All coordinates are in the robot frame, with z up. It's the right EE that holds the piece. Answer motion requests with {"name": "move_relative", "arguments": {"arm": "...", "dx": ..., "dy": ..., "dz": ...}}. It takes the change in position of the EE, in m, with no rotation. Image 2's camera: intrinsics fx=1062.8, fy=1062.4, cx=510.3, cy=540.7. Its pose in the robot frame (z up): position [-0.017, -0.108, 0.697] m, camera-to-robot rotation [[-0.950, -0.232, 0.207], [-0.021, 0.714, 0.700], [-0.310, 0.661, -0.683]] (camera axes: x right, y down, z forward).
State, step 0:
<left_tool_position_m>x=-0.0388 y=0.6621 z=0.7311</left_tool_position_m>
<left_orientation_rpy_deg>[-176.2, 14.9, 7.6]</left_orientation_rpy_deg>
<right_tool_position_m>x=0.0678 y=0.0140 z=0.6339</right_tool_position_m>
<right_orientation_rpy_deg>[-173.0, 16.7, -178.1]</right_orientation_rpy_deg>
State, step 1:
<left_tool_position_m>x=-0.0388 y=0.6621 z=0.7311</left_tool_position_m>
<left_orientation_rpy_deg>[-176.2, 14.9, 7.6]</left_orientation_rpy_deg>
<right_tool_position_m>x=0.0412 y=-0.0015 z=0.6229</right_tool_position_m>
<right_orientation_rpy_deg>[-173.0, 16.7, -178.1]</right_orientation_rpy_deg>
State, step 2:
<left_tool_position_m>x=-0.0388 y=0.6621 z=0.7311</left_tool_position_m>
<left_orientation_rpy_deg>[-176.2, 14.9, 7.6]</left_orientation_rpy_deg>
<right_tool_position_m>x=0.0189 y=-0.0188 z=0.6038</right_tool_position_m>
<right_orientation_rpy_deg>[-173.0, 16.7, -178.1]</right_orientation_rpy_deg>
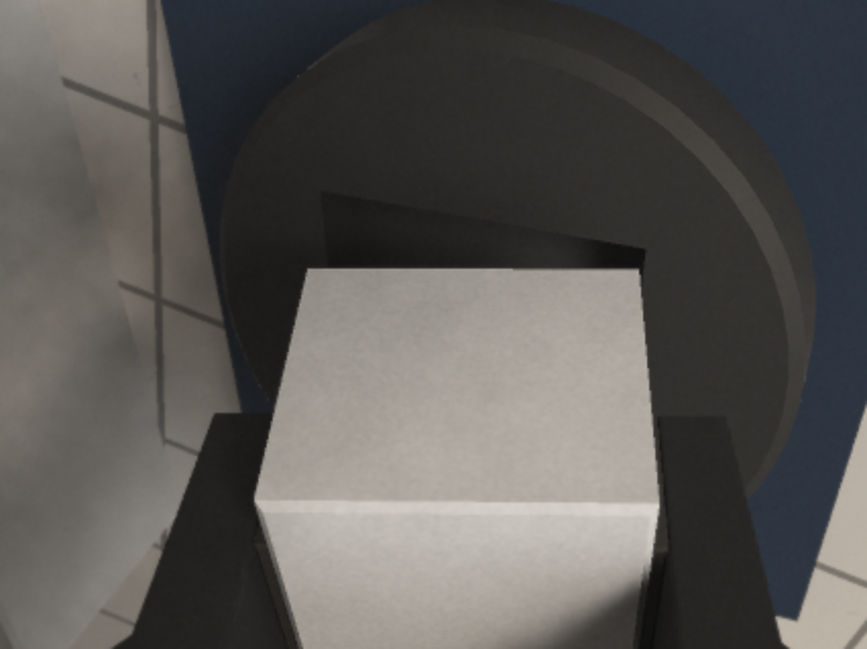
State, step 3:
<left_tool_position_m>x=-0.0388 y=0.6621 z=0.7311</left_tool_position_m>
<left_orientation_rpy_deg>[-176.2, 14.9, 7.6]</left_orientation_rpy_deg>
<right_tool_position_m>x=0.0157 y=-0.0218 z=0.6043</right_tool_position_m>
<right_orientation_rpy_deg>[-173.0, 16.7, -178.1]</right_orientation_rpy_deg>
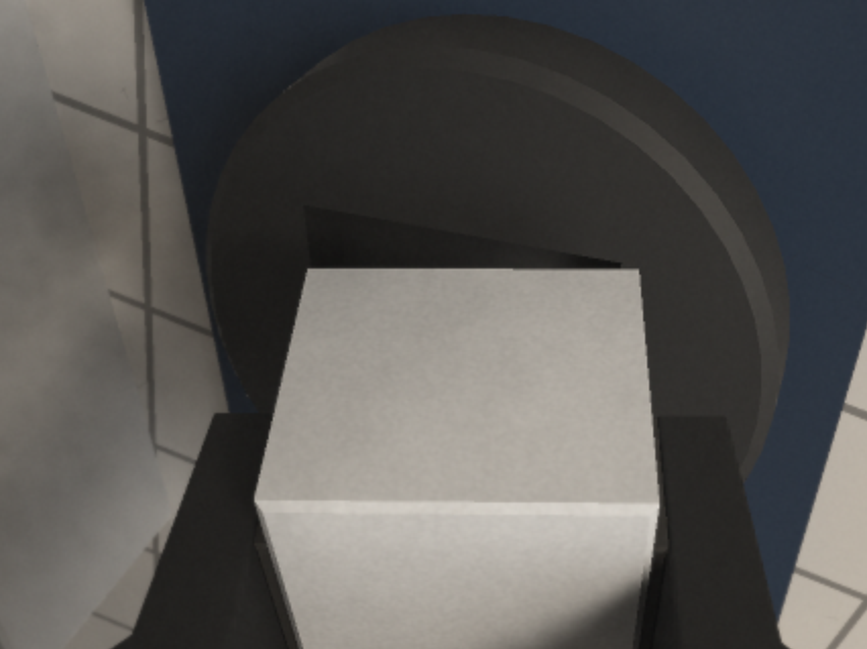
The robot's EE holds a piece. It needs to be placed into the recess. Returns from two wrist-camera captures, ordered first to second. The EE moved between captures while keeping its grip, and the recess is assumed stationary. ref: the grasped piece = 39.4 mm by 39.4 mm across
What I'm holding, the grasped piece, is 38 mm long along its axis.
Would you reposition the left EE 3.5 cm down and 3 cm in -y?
{"name": "move_relative", "arguments": {"arm": "left", "dx": 0.0000, "dy": -0.0300, "dz": -0.0350}}
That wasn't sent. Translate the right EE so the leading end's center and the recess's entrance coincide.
{"name": "move_relative", "arguments": {"arm": "right", "dx": 0.0090, "dy": 0.0108, "dz": -0.0165}}
